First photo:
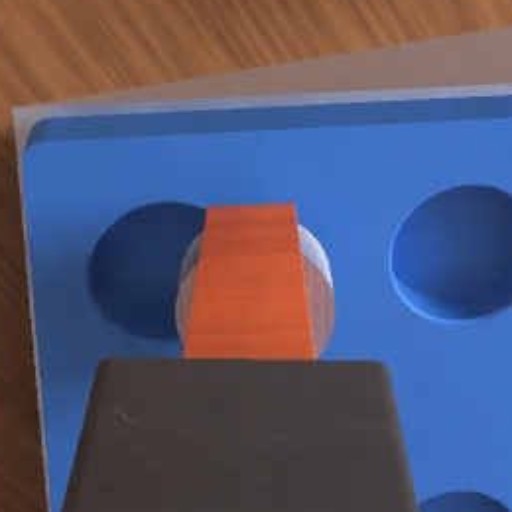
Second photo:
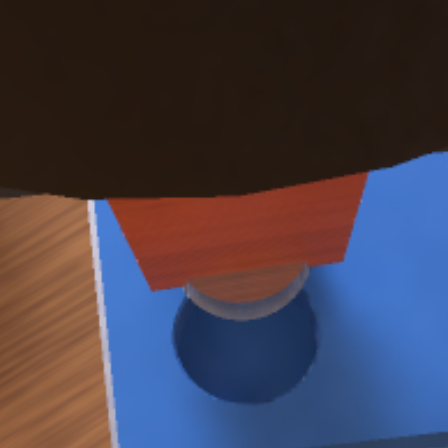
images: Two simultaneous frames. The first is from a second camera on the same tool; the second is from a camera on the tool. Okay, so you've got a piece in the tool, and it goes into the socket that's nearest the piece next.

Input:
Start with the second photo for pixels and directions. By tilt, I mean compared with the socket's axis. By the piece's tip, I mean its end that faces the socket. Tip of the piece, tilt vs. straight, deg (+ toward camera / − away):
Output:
-6°
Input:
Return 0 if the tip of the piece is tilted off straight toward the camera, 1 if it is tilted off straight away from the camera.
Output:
1
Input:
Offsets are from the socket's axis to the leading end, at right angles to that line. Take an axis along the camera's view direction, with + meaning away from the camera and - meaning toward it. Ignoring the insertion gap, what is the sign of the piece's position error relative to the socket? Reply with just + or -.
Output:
+
